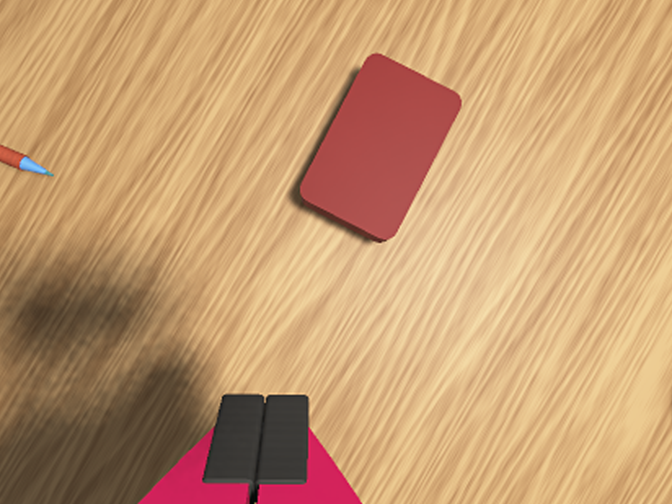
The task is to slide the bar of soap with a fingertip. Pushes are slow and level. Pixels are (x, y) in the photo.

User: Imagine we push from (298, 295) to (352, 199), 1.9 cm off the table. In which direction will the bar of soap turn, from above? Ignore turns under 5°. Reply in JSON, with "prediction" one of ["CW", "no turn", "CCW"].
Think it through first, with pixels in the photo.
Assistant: In the photo, it goes mostly up.
The center of mass is at (378, 151).
The push's line passes through the center of mass.
Pushing up, through the center of mass, slides it with almost no turn.
Answer: {"prediction": "no turn"}
